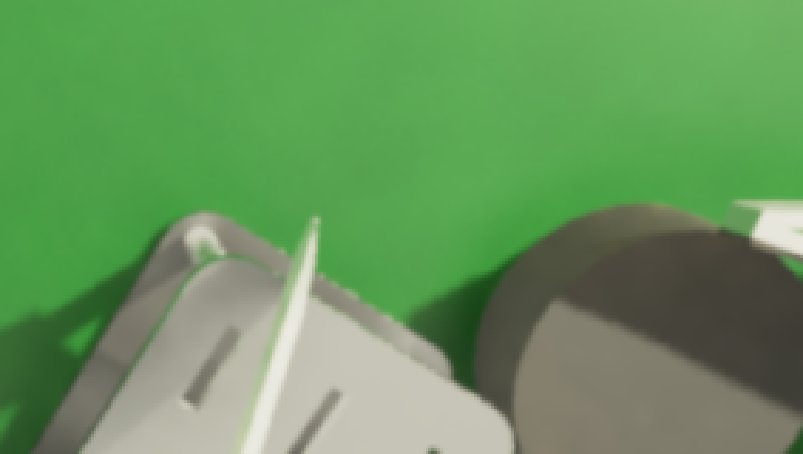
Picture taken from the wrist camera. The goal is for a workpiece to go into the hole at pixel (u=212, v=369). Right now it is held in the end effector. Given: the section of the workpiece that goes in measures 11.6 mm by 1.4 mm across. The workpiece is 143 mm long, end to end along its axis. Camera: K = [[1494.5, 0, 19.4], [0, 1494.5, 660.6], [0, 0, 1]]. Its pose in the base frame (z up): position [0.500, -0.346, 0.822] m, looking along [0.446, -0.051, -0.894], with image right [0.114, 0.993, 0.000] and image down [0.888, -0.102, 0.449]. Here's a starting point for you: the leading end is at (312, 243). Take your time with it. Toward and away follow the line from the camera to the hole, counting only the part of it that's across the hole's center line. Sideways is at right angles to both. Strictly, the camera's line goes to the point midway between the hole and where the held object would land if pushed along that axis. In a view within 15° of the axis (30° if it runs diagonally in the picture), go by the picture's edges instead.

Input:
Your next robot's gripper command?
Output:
Swing the workpiece's rear end 31 degrees to the right and 14 degrees nearer to the camera, pivoting on its leading end. Twist it 30 degrees clockwise, as seen from its rear end. Shift the workpiece 21 mm to the left and 8 mm further from the camera. Then push it straight in.
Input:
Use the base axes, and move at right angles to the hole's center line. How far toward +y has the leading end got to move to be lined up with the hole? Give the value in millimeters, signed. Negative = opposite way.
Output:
-14
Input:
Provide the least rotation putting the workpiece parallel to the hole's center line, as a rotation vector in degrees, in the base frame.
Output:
[-22, -25, 0]
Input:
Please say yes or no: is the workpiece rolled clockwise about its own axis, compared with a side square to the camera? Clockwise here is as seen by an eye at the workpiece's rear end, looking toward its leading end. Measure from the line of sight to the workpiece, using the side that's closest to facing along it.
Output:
no
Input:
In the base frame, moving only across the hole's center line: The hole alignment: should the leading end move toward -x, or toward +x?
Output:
+x
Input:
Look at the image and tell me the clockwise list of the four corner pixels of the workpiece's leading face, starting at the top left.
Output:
(312, 215), (317, 215), (312, 270), (307, 269)
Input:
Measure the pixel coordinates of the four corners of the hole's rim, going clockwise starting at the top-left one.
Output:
(229, 324), (247, 335), (196, 413), (178, 402)
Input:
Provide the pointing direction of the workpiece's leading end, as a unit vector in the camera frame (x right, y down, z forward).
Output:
[0.31, -0.78, 0.54]
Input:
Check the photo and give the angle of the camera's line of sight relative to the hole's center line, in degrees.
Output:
17
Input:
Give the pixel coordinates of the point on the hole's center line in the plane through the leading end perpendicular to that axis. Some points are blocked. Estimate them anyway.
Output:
(215, 375)
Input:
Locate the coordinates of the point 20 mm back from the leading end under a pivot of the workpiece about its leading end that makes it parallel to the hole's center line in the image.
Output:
(340, 274)
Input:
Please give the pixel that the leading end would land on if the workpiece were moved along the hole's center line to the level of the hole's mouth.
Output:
(309, 239)
